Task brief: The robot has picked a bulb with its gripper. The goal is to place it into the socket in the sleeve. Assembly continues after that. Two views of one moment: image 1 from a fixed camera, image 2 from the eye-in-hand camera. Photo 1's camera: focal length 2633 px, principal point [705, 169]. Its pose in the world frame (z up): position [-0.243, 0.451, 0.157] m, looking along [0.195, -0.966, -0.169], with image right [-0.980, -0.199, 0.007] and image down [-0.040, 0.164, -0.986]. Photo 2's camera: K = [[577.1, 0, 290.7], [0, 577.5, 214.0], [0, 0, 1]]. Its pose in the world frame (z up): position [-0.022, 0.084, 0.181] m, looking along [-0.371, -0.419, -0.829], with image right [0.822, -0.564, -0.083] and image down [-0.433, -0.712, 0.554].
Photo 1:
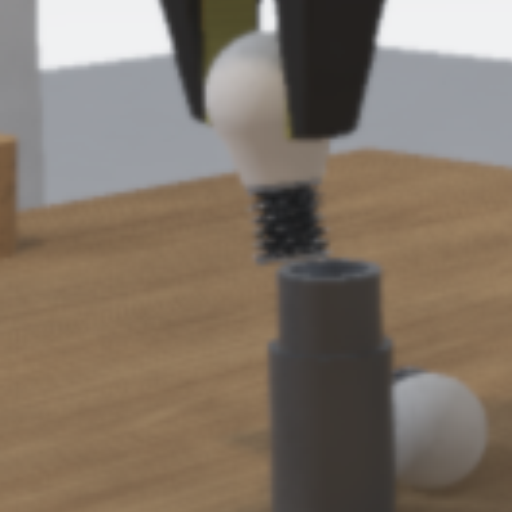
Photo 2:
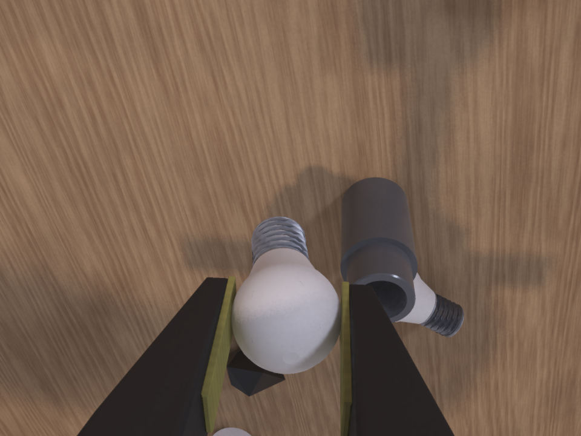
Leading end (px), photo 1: [293, 259]
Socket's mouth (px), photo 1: [329, 268]
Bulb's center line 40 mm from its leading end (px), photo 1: [267, 35]
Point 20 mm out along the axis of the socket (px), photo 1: [327, 166]
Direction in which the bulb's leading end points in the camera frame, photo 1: [0.11, 0.99, 0.05]
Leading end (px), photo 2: [278, 237]
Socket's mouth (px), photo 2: [380, 300]
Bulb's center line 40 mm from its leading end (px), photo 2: [290, 354]
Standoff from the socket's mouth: 10.2 mm
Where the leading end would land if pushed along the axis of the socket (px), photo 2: [281, 215]
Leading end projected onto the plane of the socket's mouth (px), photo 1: [294, 315]

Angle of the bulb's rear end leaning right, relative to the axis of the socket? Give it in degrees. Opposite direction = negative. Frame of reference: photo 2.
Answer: +9

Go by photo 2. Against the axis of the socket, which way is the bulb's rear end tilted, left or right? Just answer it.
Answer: Right

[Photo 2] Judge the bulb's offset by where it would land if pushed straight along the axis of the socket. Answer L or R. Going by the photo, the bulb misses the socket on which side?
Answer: L

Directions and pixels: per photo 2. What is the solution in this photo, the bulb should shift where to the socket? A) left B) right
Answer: B

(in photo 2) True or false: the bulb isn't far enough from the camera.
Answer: True

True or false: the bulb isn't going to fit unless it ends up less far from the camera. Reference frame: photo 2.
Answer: False

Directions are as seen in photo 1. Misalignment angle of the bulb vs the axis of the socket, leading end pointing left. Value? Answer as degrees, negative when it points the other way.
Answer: -5

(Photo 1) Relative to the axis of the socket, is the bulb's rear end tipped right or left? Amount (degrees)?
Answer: Left, 5 deg
